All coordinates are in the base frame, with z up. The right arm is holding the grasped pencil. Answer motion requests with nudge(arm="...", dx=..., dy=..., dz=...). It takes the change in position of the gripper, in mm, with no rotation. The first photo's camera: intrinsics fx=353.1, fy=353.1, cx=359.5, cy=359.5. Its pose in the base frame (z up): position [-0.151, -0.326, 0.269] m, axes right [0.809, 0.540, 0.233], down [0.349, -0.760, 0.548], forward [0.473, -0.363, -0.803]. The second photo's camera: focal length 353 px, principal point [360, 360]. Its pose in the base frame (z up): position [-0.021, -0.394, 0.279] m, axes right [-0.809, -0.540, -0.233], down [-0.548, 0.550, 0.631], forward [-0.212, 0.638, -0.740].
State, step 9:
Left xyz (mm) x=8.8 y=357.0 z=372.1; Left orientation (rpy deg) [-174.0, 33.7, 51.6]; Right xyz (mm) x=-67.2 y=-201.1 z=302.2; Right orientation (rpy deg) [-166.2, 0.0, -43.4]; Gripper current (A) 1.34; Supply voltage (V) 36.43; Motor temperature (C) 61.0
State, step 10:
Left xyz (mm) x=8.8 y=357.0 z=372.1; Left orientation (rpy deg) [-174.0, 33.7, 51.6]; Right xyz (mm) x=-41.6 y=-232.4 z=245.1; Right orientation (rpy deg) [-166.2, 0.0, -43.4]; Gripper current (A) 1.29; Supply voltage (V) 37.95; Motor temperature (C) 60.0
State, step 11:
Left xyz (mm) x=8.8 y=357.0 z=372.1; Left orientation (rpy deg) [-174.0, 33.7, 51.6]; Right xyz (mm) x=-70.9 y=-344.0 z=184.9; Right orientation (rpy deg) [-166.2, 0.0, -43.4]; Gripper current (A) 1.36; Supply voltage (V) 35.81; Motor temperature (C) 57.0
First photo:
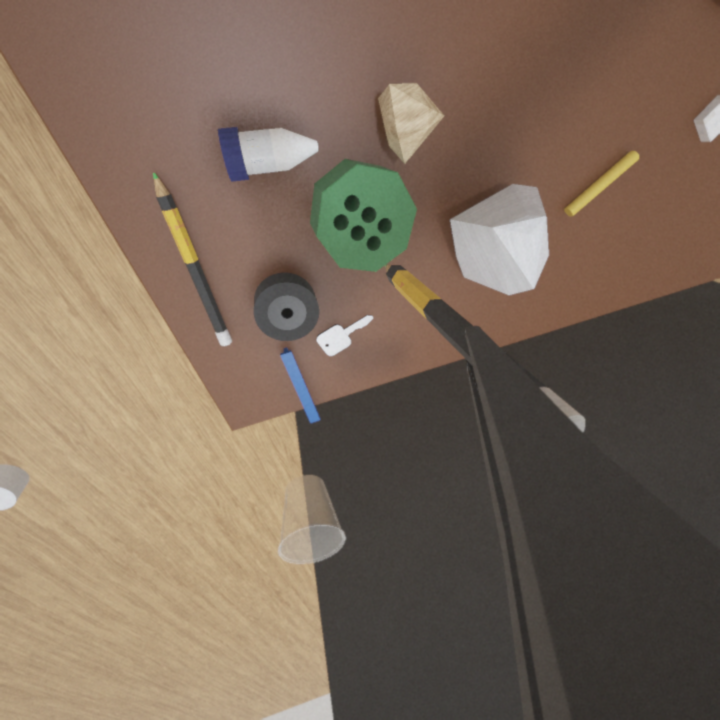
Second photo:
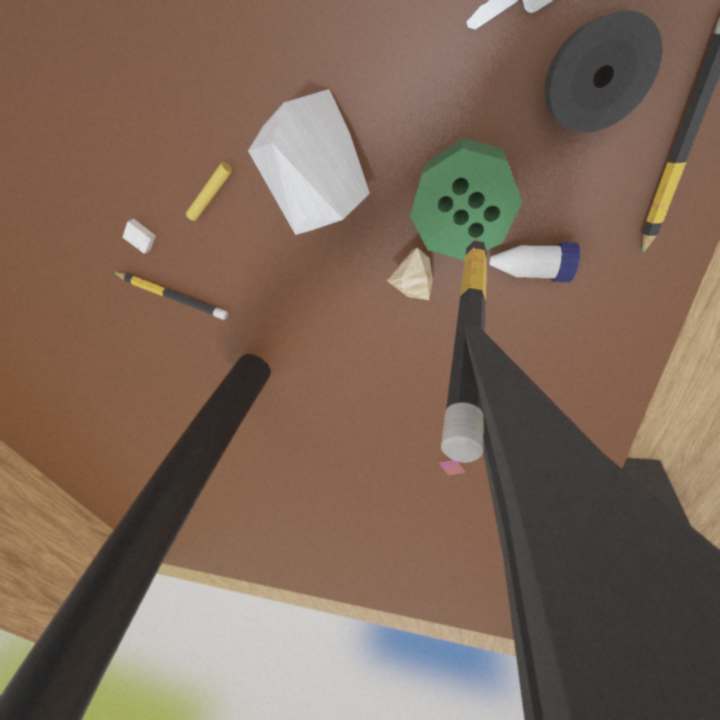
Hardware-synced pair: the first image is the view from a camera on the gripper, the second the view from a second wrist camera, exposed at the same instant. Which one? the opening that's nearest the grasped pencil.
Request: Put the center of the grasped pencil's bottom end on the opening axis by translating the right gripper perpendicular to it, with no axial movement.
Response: nudge(arm="right", dx=-0.1, dy=-0.1, dz=0.0)
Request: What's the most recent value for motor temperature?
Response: 57.0 C
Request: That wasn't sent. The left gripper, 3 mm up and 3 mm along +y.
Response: nudge(arm="left", dx=0.0, dy=3.0, dz=3.0)
